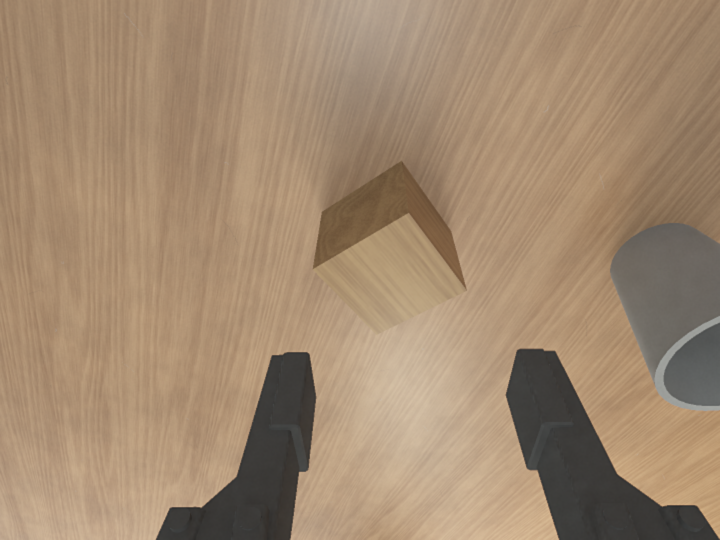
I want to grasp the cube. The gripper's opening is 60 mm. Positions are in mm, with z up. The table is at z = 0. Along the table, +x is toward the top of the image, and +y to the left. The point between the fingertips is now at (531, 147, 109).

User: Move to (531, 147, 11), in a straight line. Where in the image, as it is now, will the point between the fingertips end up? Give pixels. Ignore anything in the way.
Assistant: (395, 211)

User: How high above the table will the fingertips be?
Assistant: 11 mm

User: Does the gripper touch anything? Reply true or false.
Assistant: true

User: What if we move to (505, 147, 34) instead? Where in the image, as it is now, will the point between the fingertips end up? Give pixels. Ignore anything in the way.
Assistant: (395, 285)

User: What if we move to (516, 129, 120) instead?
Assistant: (469, 434)

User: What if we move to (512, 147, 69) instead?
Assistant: (400, 326)
